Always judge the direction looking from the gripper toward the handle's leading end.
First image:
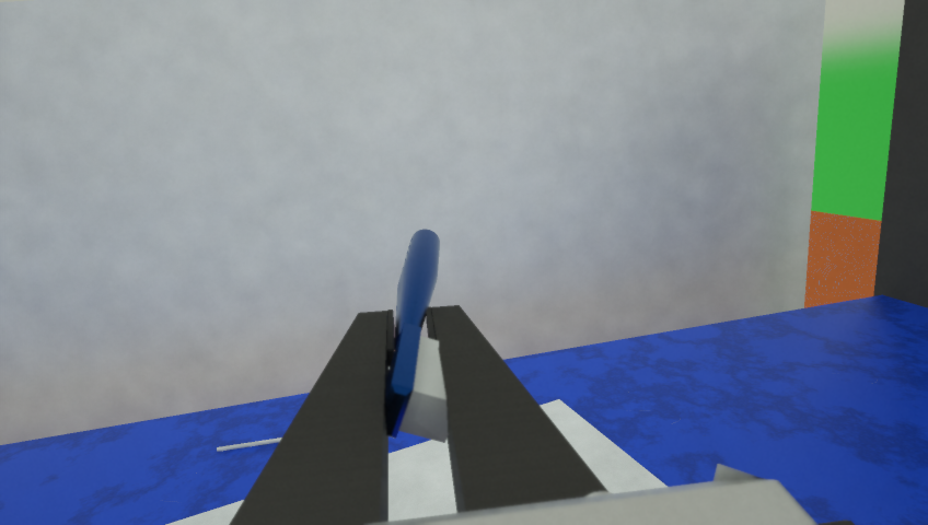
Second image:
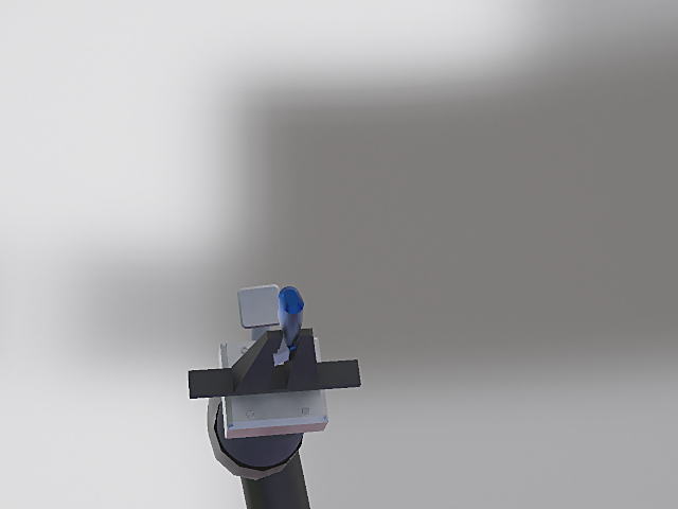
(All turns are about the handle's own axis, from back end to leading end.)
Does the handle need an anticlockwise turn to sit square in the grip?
Yes
